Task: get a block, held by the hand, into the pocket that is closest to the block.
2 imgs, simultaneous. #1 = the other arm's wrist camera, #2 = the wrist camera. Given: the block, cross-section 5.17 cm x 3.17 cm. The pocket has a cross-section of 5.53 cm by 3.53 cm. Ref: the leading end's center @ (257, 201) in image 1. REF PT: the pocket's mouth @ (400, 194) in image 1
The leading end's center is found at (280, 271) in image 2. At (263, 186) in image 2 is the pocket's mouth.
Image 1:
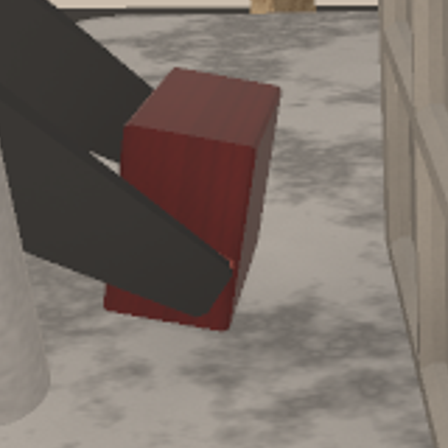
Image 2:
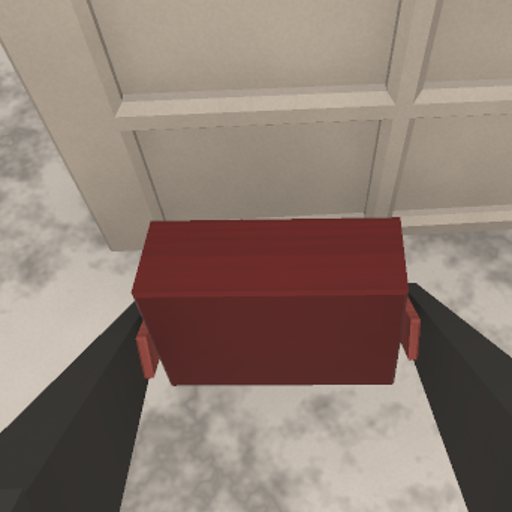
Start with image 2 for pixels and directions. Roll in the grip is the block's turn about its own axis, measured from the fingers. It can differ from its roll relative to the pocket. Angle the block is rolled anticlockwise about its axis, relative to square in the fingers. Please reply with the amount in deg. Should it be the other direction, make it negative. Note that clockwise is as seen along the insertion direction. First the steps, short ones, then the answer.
Across its leading end, its midline runs from (172, 272) to (390, 270)
Square in the fingers, that would run from (171, 269) to (390, 272)
So it's rolled about 2° anticlockwise
So: 2

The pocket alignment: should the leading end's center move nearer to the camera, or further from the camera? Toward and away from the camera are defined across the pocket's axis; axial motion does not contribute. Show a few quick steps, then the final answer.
Image 2: leading end at (280, 271), pocket at (263, 186)
Image 1: leading end at (257, 201), pocket at (400, 194)
Let g be the gap along the axis, d the offset away from image 2's camera, and s the offset to the right in image 2
s ≈ 2.7 mm
In image 2 it looks 18.7 mm out along the axis: 0.76 g + 0.65 d - 0.01 s = 18.7
In image 1 it looks -0.2 mm across the axis (down is positive): 0.95 d + 0.31 s = -0.2
Solving: g = 25.6 mm, d = -1.1 mm
So: further

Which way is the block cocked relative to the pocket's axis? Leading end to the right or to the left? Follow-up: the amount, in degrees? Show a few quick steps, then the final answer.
Leading end at (280, 271)
20 mm back along its center line: (276, 340)
If it were straight, that would be at (286, 350)
The difference has a component of 9.5 px to the left
At about 4.71 px/mm, that's 9.5 / 4.71 = 2.0 mm
Its rear end leans asin(2.0 / 20) = 6° that way, so its leading end points to the right
So: right, 6 degrees

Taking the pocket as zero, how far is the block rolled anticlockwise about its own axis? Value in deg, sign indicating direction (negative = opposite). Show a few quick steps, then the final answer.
Across its leading end, its midline runs from (172, 272) to (390, 270)
Matched to the pocket, that would run from (171, 269) to (390, 273)
So it's rolled about 3° anticlockwise
So: 3

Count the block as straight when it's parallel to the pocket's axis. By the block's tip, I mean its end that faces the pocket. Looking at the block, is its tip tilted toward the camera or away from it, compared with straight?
away
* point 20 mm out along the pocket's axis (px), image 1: (289, 201)
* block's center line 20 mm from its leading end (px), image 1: (146, 181)
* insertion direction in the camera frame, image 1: [1.00, -0.06, 0.02]
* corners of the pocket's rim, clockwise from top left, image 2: (131, 137), (382, 126), (365, 224), (166, 235)
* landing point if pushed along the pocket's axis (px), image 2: (274, 183)
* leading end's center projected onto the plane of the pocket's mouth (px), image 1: (401, 193)
